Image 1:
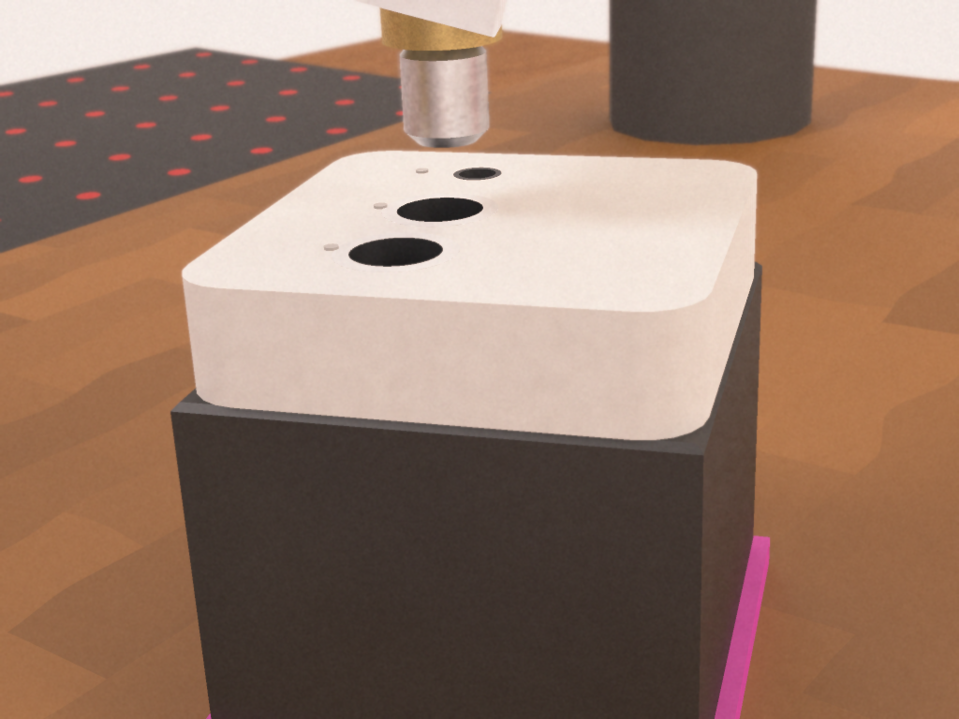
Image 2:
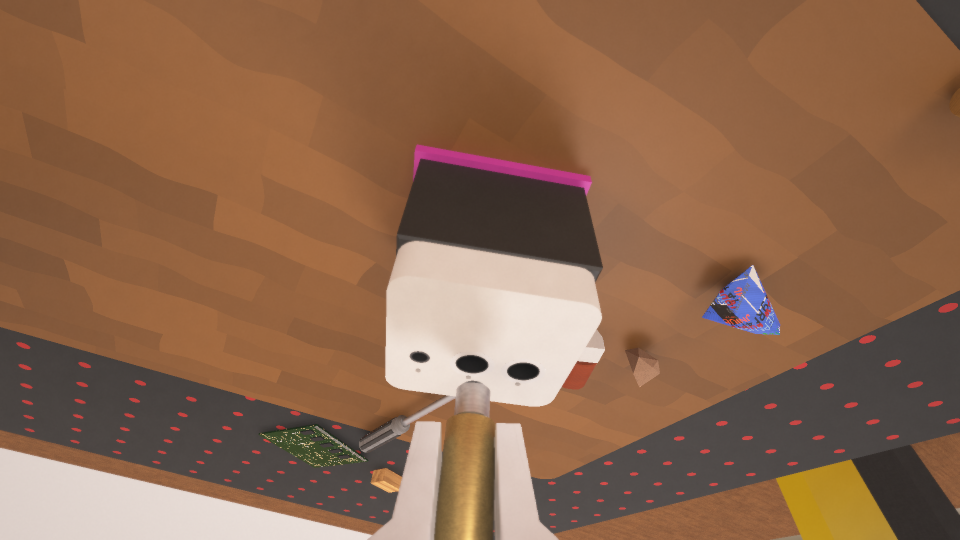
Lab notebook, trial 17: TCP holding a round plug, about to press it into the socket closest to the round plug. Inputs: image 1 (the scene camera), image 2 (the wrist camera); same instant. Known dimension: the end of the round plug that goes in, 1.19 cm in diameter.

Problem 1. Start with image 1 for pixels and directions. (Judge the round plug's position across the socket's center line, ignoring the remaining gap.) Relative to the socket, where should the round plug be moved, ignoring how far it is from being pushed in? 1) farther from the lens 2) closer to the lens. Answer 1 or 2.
1
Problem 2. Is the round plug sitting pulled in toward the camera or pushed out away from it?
Pulled in toward the camera, 1.5 mm.
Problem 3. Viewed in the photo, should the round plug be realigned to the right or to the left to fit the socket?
Left
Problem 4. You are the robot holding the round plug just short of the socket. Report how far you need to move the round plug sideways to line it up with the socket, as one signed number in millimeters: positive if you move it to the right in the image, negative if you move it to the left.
-1.6 mm
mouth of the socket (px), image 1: x=440, y=209
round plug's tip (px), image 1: x=447, y=140
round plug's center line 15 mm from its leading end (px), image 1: x=441, y=32
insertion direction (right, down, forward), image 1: [0.04, 0.93, 0.38]
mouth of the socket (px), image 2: x=472, y=364
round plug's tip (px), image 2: x=473, y=386
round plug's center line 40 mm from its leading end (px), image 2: x=464, y=513
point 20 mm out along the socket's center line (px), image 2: x=468, y=414
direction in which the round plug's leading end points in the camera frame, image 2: [0.05, -0.70, 0.72]
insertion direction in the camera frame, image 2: [0.05, -0.70, 0.72]
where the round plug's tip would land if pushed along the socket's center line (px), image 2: x=475, y=361
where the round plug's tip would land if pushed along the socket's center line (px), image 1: x=451, y=212
